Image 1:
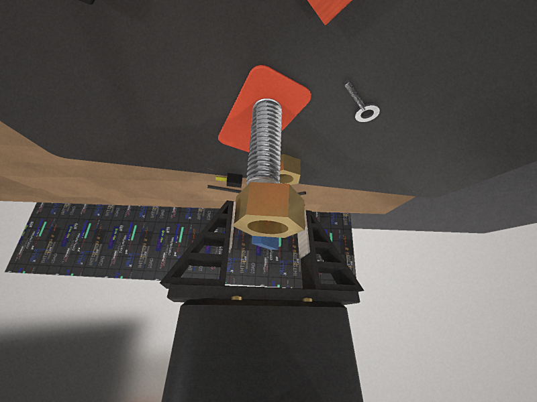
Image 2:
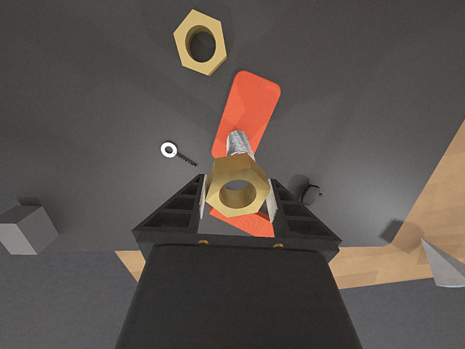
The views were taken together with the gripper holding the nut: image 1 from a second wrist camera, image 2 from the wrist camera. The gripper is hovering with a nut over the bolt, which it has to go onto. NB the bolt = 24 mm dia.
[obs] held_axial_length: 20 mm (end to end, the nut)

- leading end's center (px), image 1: [270, 198]
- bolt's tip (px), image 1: [262, 185]
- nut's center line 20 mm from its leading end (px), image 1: [267, 227]
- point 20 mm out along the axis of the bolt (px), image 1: [260, 213]
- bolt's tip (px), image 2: [241, 164]
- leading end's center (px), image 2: [235, 177]
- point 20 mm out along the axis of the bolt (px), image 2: [242, 176]
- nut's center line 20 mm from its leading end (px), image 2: [237, 194]
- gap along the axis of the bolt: 11 mm
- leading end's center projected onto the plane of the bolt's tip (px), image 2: [235, 171]
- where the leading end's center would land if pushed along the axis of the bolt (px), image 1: [270, 183]
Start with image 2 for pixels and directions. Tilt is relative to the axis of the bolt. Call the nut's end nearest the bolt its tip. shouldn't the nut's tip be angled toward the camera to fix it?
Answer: no
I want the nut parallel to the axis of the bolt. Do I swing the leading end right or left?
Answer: right
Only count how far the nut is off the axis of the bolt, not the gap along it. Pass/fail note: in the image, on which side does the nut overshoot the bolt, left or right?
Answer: Left
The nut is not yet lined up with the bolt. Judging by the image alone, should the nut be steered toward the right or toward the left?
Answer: Toward the right
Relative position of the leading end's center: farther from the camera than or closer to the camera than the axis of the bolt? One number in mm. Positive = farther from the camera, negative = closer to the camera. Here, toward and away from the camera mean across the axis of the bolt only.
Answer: 5
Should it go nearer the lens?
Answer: Yes
